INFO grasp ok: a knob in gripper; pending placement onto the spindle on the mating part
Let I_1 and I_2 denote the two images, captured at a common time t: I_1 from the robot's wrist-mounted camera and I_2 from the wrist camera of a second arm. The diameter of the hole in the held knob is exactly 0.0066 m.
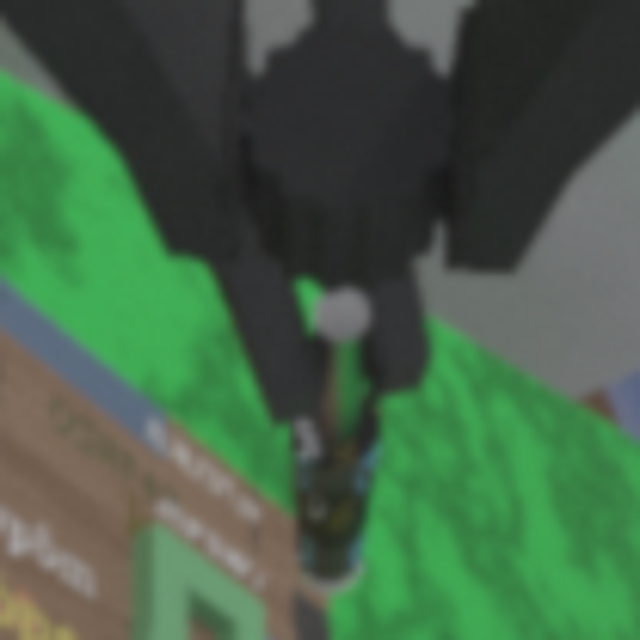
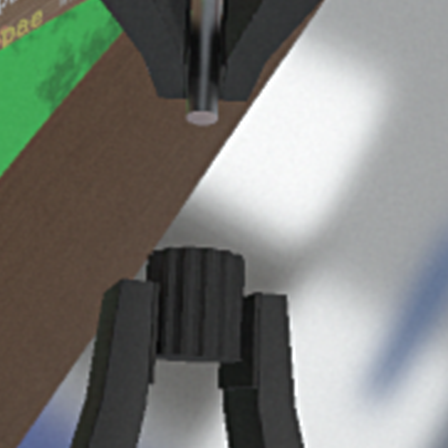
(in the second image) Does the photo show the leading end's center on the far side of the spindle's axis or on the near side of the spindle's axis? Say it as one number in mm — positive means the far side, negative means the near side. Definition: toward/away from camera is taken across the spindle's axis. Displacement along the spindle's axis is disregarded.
0
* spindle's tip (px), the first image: (341, 314)
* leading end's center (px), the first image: (345, 206)
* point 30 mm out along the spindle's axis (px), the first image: (346, 199)
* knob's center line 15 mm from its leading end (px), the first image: (349, 132)
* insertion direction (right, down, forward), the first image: [0.00, 0.26, 0.97]
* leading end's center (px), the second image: (196, 258)
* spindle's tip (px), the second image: (202, 118)
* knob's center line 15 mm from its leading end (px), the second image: (192, 339)
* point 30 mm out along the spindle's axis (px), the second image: (195, 266)
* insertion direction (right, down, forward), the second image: [0.04, -0.93, 0.36]
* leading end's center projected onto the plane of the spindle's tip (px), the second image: (201, 118)
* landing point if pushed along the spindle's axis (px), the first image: (340, 314)

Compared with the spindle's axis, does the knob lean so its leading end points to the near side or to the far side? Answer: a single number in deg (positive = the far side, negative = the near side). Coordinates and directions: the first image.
0
